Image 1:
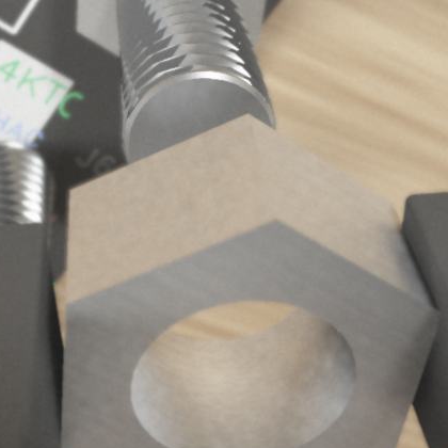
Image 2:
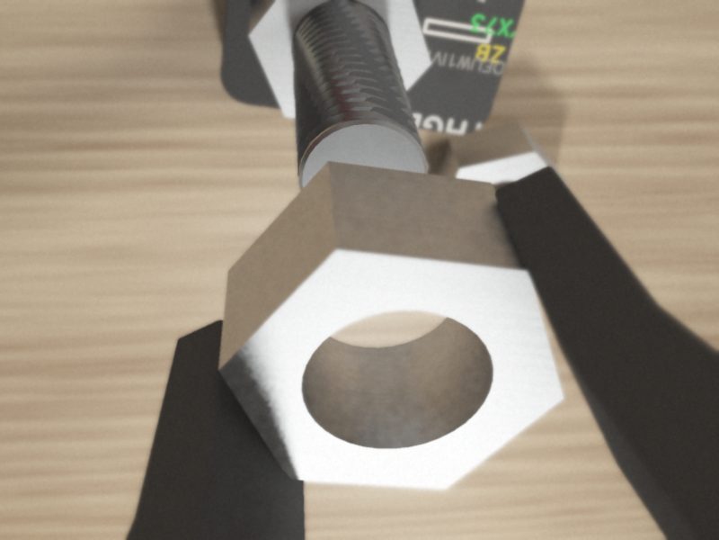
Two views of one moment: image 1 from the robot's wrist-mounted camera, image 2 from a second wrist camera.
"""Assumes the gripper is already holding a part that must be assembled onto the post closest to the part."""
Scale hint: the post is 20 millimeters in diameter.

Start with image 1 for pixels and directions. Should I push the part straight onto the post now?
Yes. It's lined up and straight, so push it straight on.
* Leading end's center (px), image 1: (223, 268)
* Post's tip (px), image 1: (201, 143)
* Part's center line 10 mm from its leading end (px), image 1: (234, 334)
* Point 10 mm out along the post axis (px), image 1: (208, 187)
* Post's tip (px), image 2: (363, 180)
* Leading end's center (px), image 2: (381, 285)
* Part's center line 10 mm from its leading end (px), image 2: (390, 340)
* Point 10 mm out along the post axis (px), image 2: (370, 217)
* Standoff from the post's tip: 25 mm
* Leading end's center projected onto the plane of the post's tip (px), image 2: (363, 180)
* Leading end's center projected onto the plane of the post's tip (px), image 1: (201, 143)
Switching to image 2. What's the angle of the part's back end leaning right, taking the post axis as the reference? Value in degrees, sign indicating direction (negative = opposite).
0
